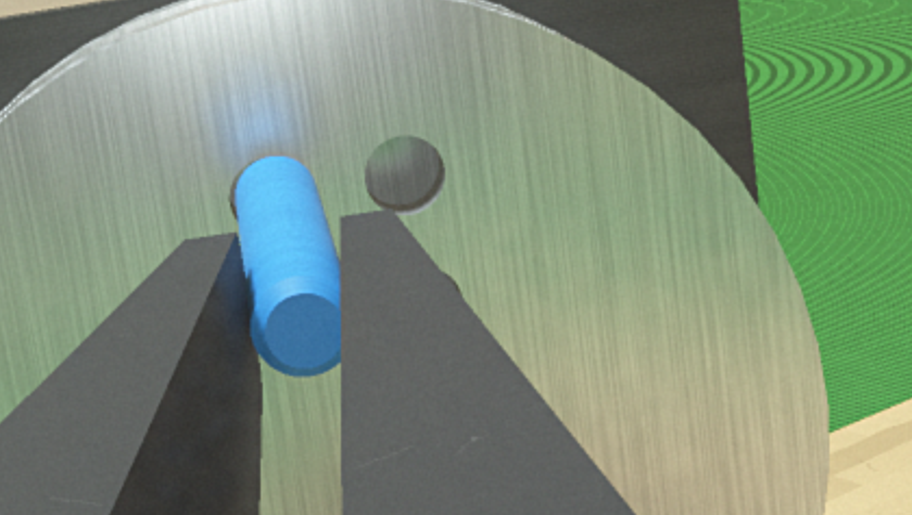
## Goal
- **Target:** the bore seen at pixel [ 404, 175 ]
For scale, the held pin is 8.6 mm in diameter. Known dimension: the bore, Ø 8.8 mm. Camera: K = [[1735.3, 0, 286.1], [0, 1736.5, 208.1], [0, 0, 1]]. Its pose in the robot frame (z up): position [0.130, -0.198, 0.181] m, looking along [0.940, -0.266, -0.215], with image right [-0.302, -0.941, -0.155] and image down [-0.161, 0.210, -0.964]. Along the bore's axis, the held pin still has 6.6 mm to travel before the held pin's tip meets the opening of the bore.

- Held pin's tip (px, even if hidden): [276, 193]
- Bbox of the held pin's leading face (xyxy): [245, 164, 306, 223]
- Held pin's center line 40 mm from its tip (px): [300, 312]
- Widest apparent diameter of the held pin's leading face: 61 px
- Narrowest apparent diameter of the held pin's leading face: 58 px
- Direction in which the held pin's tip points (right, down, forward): [-0.06, -0.25, 0.97]
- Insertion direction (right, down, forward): [-0.05, -0.21, 0.98]
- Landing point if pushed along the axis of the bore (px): [273, 181]
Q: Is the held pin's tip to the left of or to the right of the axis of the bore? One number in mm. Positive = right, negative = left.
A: -14
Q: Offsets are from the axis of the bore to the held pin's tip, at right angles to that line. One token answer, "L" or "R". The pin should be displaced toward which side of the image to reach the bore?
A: R
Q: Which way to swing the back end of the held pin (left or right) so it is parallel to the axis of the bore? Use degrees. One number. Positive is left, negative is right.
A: 0
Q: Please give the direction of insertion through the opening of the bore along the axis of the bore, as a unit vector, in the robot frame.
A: [0.97, -0.26, 0.00]
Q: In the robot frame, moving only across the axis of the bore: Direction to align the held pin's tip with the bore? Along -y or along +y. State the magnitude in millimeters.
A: -y, 14 mm
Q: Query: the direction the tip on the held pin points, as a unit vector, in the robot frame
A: [0.97, -0.26, 0.05]
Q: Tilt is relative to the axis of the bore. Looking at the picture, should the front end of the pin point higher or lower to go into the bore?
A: lower
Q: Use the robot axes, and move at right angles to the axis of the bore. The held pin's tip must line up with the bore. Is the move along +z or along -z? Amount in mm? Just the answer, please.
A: -z, 2 mm
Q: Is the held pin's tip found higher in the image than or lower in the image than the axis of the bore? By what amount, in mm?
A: Lower, 1 mm
